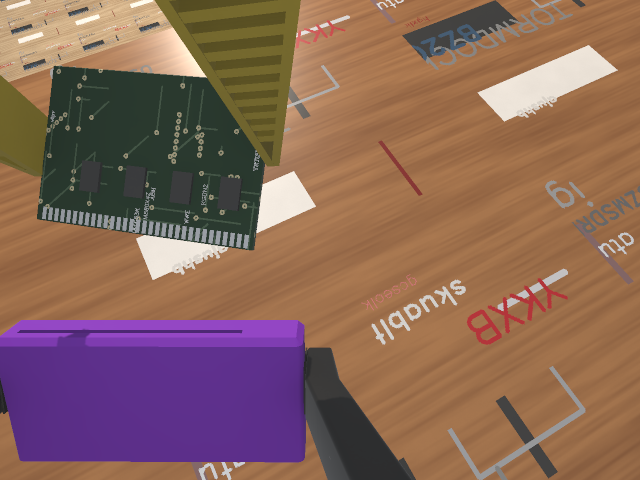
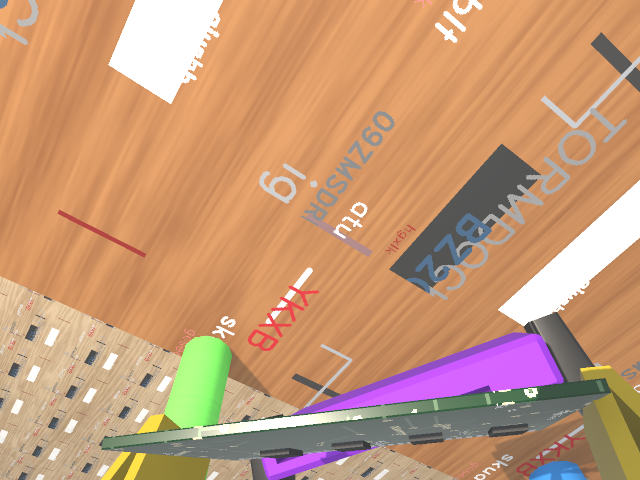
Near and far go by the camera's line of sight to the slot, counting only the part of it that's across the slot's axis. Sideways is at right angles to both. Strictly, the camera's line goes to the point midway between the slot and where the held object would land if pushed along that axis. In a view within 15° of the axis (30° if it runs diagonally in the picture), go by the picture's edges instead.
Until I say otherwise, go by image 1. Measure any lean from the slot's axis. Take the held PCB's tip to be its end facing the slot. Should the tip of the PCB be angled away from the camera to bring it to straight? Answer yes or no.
yes
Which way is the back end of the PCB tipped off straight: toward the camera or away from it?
The back end is tipped away from the camera.
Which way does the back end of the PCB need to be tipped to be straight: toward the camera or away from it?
The back end needs to be tipped toward the camera.
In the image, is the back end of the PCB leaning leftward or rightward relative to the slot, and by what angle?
Rightward, 13°
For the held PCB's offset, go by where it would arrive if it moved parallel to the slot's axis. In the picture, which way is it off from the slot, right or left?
right
